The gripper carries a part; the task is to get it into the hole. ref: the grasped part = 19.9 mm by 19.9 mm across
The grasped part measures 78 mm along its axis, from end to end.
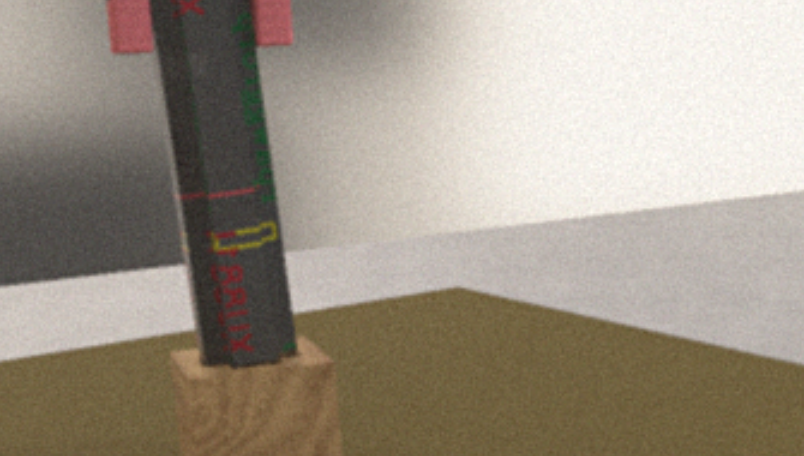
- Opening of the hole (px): (249, 356)
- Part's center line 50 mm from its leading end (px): (213, 118)

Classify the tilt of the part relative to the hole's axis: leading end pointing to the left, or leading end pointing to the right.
Right

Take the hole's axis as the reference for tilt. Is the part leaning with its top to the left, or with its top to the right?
Top to the left

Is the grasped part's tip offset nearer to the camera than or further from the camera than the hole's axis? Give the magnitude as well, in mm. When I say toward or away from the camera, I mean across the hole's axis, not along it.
Unclear from this view: somewhere between 3 mm nearer and 8 mm further. I'd look again from closer, or from another side.
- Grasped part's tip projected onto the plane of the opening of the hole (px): (248, 356)

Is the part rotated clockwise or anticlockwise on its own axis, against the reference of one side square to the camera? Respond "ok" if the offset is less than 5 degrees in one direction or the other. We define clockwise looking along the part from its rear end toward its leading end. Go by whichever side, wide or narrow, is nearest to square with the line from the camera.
Anticlockwise
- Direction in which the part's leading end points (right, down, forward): [0.11, 0.96, 0.26]
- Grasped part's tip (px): (248, 353)
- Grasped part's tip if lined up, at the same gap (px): (249, 353)
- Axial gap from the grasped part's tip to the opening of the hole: 1 mm
